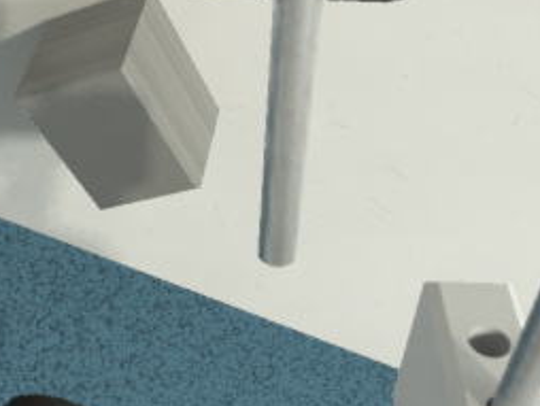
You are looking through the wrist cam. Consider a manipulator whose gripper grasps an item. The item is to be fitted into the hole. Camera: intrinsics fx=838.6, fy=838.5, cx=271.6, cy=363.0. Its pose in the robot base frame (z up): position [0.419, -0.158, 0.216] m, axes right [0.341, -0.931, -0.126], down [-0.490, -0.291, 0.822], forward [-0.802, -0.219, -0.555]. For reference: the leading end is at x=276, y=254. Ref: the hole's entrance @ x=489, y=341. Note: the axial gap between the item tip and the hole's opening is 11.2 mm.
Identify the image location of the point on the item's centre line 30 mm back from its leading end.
x=295, y=37
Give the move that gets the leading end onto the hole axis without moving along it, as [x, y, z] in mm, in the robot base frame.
[8.9, -29.7, -0.5]
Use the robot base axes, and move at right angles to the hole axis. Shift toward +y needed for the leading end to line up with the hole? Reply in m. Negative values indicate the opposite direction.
-0.0297
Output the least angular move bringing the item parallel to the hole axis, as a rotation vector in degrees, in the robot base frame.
[0, 1, -1]
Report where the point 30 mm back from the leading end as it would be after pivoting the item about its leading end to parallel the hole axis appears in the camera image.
x=299, y=35
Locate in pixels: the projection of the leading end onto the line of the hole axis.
x=512, y=283
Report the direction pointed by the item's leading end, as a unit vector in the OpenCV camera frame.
[-0.06, 0.66, 0.75]
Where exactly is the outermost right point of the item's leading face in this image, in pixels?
x=295, y=258
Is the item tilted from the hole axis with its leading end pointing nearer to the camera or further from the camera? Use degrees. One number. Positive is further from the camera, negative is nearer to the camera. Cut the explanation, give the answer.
1
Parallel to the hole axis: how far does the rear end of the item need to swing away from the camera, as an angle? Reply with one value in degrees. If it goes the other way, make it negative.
1
